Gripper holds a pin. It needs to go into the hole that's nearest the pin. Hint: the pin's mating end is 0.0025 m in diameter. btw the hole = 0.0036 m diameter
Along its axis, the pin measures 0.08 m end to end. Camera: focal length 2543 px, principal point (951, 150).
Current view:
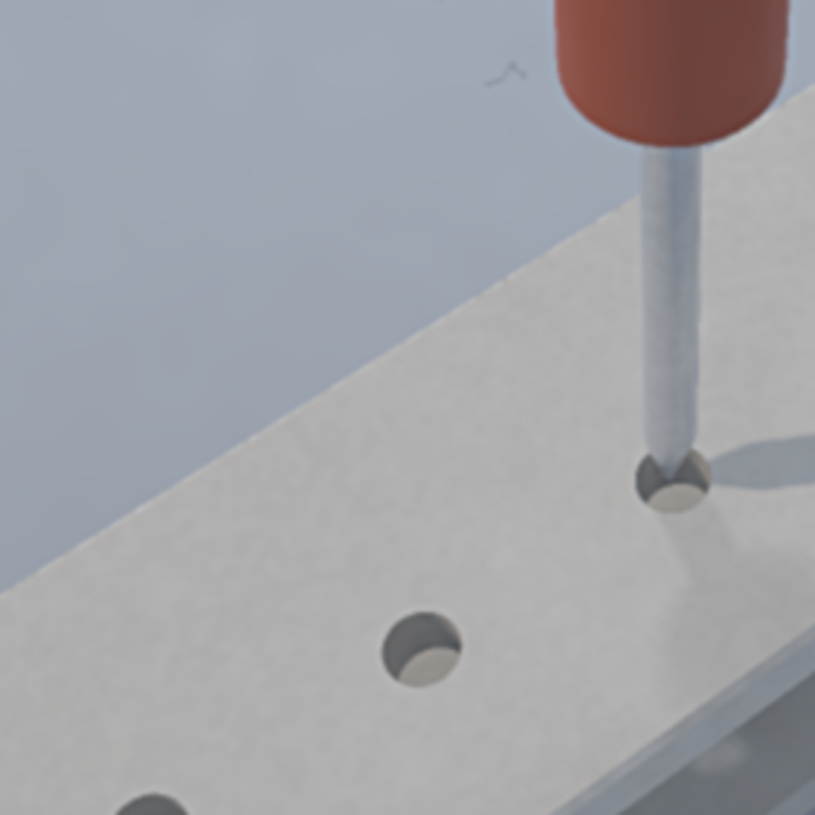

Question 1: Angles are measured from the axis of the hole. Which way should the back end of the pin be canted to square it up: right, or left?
It should be canted left.

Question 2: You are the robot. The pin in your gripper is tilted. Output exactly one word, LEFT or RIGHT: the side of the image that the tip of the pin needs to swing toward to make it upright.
RIGHT

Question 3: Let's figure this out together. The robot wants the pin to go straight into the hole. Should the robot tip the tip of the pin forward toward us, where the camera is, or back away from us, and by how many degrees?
Back away from us, 6 degrees.

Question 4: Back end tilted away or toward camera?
away

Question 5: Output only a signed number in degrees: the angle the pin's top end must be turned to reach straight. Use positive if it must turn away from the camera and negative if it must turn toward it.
-6
